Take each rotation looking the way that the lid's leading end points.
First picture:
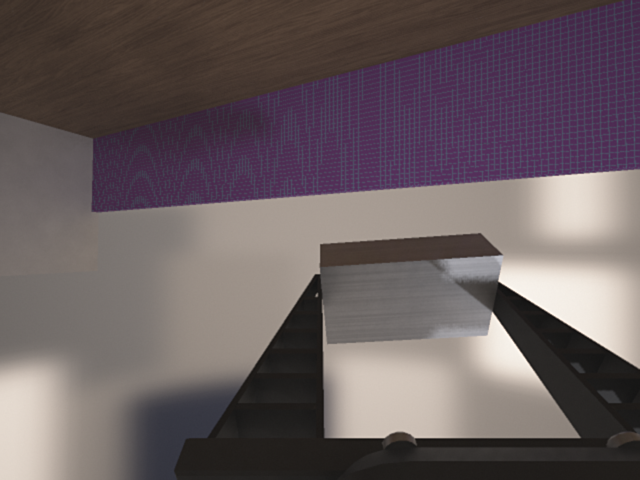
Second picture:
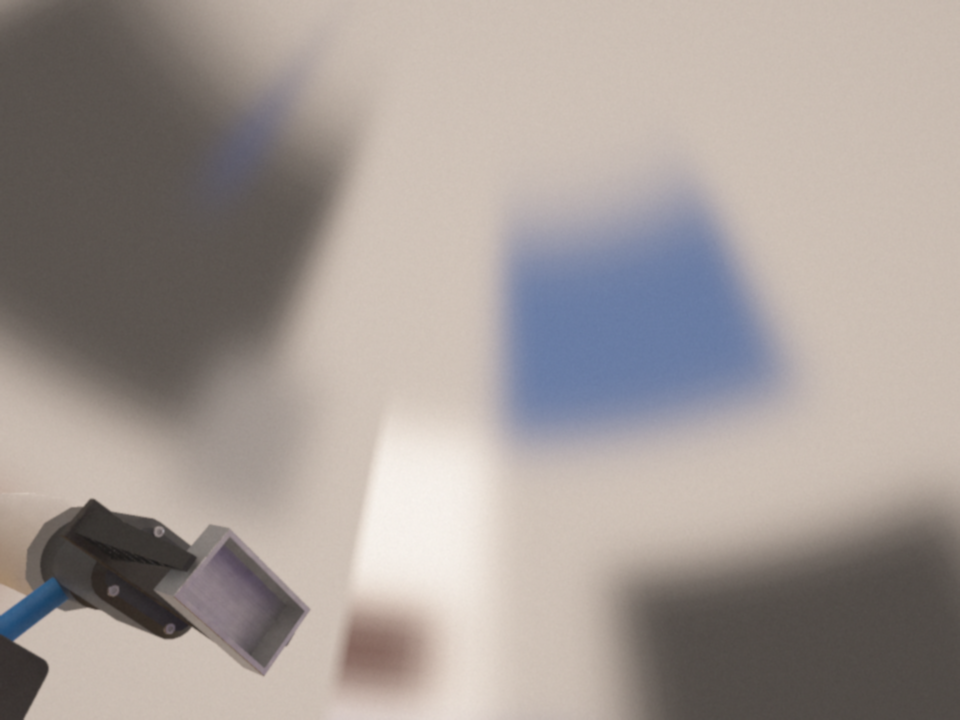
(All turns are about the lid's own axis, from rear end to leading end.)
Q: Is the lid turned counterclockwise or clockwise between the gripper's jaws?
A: Counterclockwise
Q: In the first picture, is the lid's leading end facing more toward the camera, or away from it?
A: Away
